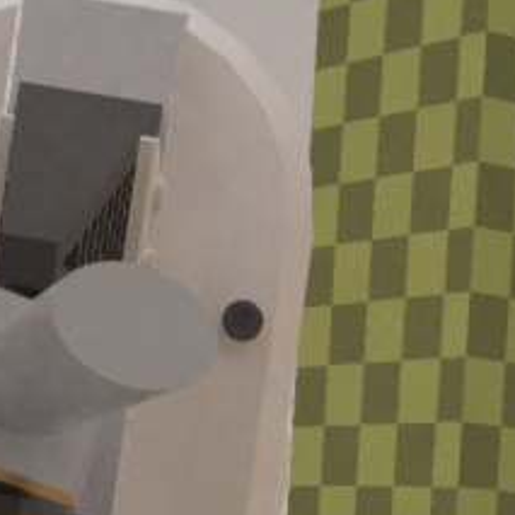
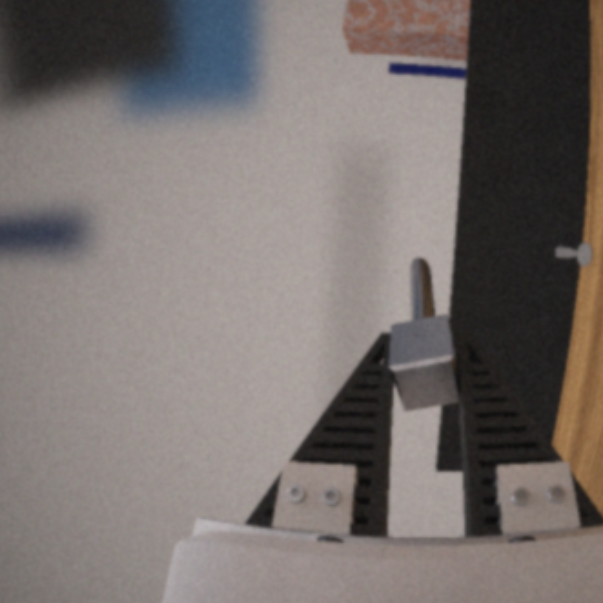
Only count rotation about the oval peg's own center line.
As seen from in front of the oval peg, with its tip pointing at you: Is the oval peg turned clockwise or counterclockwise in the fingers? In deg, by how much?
Clockwise, 12 degrees
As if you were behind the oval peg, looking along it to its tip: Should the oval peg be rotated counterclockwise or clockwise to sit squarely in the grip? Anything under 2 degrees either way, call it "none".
Clockwise
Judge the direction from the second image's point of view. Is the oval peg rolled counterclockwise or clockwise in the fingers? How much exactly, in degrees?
Counterclockwise, 12 degrees
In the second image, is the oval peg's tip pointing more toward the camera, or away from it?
Away
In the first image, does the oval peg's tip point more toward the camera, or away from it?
Toward
